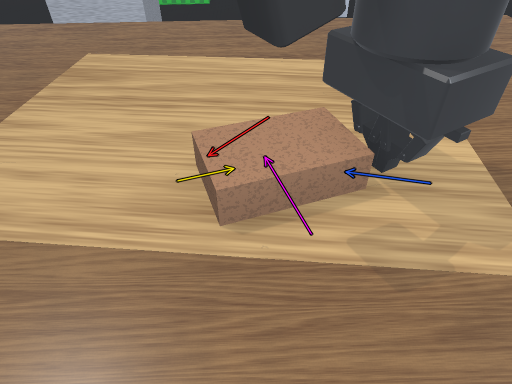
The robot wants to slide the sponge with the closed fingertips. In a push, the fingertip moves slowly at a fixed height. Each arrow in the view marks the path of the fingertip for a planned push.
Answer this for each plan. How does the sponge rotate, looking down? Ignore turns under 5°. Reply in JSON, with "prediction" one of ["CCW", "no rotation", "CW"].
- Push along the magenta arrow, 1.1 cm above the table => {"prediction": "CW"}
